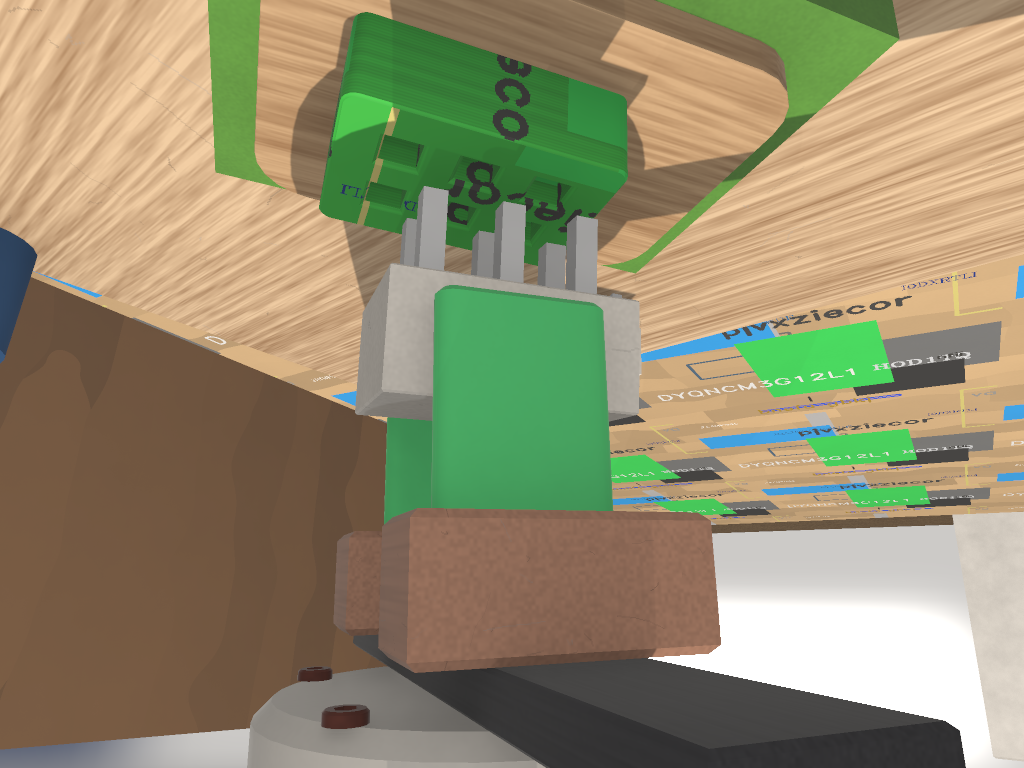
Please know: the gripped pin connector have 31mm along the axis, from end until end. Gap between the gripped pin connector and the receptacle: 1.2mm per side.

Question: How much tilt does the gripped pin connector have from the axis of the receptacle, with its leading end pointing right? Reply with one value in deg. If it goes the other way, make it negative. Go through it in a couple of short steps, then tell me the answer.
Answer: Leading end at [497, 222]
10 mm back along its center line: [495, 282]
If it were straight, that would be at [494, 278]
The difference has a component of 1.6 px right
At about 6.42 px/mm, that's 1.6 / 6.42 = 0.2 mm
Its rear end leans asin(0.2 / 10) = 1° that way, so its leading end points left
=> -1
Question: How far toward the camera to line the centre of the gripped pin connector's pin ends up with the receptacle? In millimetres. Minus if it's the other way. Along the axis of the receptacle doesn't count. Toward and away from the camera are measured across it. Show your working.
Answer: Leading end at [497, 222], receptacle at [465, 196]
Gap along the axis ≈ 5.2 mm
Pushed straight in, it lands at [499, 195]
Its miss has a component of 4.4 px toward the camera
Scale that way ≈ 3.65 px/mm
Offset = 4.4 / 3.65 = 1.2 mm
=> -1.2
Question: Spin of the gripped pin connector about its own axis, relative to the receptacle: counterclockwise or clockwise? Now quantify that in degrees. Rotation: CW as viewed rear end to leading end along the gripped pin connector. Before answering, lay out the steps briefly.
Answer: Across its leading end, its midline runs from [412, 207] to [576, 237]
Matched to the receptacle, that would run from [412, 207] to [576, 237]
So it's rolled about 0°
=> 0°
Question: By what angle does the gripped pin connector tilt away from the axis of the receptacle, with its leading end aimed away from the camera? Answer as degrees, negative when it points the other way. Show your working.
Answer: Leading end at [497, 222]
10 mm back along its center line: [495, 282]
If it were straight, that would be at [494, 278]
The difference has a component of 5.2 px away from the camera
At about 3.1 px/mm, that's 5.2 / 3.1 = 1.7 mm
Its rear end leans asin(1.7 / 10) = 10° that way, so its leading end points toward the camera
=> -10
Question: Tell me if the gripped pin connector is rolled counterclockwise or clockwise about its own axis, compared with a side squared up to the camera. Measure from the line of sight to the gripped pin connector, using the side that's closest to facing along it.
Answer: clockwise
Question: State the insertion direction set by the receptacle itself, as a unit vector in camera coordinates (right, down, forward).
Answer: [0.05, -0.94, 0.35]
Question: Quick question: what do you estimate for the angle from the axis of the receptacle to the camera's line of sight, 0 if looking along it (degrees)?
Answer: 55
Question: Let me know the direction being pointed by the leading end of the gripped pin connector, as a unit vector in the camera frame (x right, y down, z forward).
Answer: [0.04, -0.98, 0.18]
